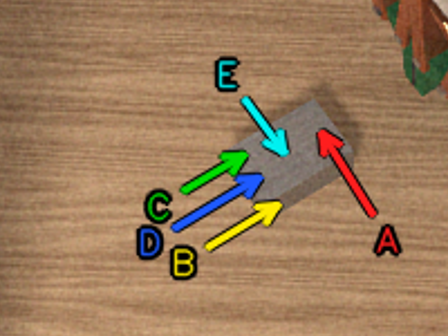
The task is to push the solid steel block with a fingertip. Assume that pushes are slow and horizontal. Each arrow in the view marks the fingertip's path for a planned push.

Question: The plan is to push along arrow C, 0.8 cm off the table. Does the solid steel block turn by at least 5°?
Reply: Yes

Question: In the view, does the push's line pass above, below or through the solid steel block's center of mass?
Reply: Above it

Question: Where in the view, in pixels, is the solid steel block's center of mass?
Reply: (290, 159)

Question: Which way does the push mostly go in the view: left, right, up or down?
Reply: right
